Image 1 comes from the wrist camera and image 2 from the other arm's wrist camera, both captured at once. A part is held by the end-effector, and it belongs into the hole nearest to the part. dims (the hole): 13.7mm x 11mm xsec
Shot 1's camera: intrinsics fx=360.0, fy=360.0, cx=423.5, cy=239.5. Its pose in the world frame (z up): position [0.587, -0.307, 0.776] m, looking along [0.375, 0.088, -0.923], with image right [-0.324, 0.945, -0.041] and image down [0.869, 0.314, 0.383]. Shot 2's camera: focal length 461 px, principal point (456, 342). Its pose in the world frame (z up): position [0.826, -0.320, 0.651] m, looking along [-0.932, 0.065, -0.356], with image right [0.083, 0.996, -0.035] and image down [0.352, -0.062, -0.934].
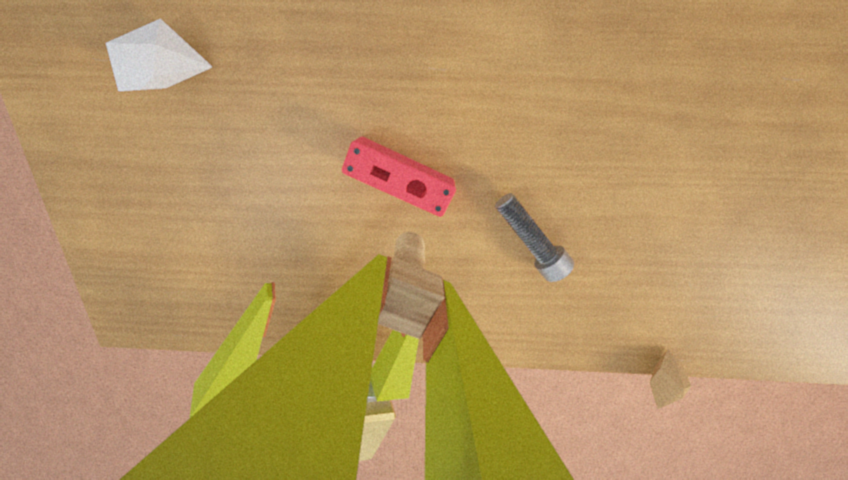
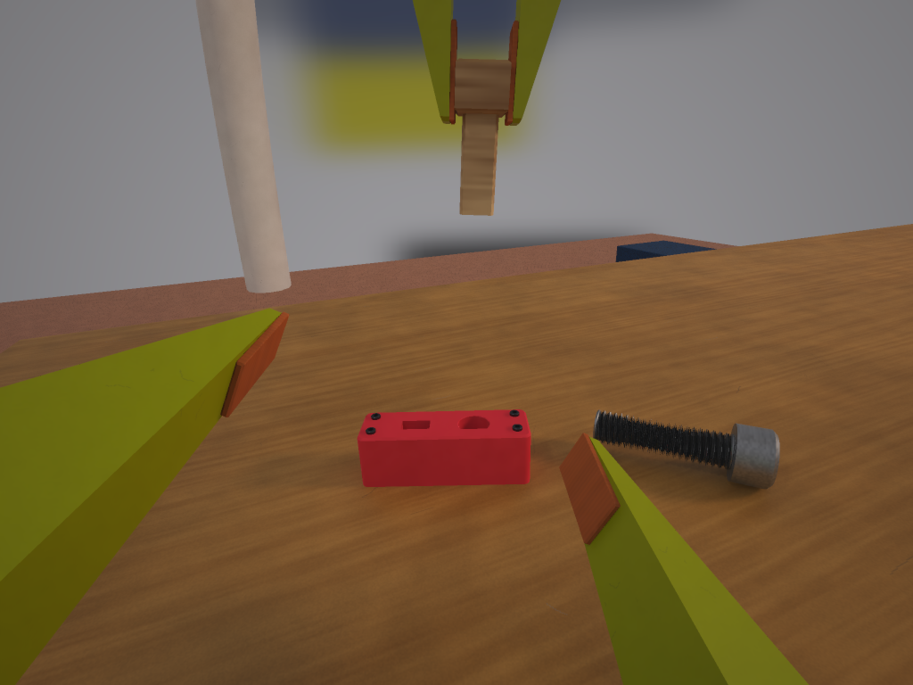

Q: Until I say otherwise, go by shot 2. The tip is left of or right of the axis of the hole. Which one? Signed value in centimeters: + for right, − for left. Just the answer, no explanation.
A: 0.29

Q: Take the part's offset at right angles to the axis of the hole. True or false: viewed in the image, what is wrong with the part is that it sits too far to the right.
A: True

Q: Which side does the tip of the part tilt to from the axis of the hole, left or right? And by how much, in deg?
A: 4 deg left

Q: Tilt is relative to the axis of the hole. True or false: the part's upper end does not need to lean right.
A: true

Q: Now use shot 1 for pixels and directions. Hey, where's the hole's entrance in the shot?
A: (416, 189)

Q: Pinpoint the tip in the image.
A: (409, 245)

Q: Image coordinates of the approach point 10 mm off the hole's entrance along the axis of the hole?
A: (415, 193)

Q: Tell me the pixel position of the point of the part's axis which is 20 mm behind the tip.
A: (408, 267)

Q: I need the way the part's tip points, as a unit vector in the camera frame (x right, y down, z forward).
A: [-0.01, -0.41, 0.91]

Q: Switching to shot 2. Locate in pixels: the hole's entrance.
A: (473, 423)

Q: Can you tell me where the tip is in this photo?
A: (476, 214)

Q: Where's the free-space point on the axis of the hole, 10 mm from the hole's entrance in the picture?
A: (473, 403)

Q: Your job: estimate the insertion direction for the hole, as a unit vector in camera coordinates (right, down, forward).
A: [0.03, 0.93, 0.36]

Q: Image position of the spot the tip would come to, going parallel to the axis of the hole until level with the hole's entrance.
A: (480, 423)

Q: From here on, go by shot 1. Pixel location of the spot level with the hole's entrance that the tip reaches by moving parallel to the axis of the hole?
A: (420, 191)

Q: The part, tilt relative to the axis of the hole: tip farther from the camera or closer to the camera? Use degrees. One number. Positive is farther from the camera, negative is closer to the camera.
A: -1

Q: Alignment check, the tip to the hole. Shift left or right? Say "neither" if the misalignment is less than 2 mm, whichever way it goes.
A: Left

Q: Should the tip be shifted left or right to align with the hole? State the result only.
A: Left
